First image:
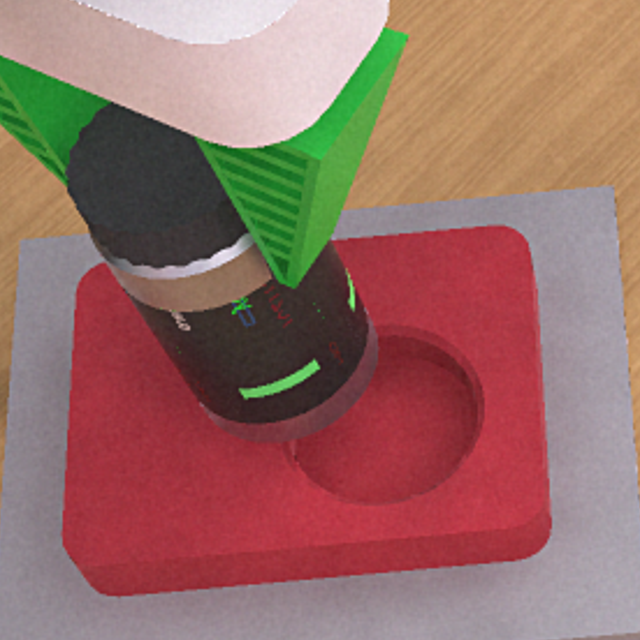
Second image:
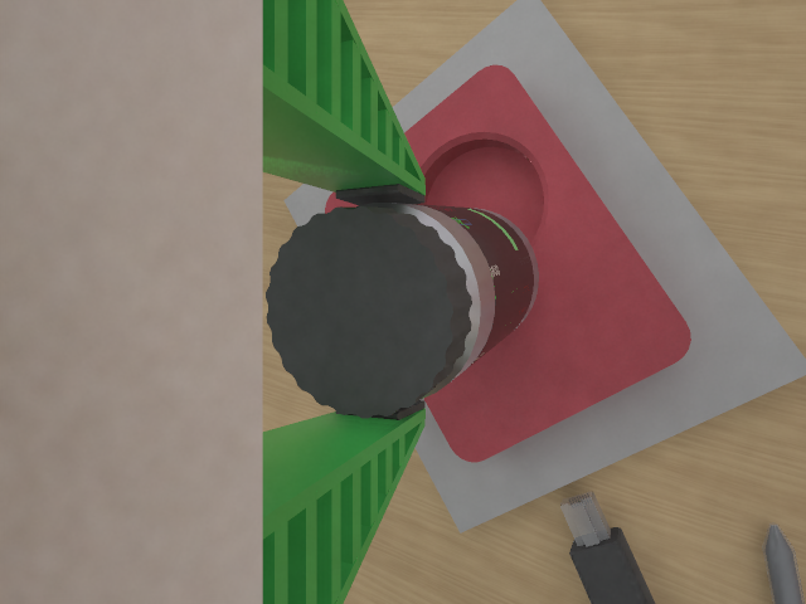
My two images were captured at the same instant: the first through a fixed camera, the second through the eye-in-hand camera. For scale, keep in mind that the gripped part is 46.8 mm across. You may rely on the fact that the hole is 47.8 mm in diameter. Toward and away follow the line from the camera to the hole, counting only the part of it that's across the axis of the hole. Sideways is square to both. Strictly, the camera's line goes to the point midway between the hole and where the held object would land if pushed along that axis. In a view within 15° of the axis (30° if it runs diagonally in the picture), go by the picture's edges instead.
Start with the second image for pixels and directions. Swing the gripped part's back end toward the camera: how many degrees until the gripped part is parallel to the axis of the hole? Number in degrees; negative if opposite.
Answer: -3

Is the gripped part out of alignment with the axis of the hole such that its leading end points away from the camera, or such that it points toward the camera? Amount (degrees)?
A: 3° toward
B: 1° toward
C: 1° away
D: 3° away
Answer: D

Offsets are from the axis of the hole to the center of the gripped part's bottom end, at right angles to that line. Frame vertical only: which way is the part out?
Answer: Toward the bottom

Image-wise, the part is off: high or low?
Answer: Low

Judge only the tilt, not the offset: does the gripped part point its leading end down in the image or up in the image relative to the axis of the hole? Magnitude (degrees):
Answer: 7° up

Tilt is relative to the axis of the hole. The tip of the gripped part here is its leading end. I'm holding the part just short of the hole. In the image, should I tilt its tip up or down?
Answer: Down

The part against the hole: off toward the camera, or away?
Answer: toward the camera
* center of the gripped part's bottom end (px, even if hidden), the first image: (290, 367)
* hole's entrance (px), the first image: (380, 413)
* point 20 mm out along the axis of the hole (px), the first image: (366, 371)
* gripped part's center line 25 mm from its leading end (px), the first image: (255, 309)
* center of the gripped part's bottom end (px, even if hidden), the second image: (471, 276)
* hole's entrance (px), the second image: (474, 205)
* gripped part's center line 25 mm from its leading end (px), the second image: (447, 284)
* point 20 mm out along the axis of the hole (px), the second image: (455, 195)
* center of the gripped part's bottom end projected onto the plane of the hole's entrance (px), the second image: (475, 277)
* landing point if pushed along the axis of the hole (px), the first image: (293, 376)
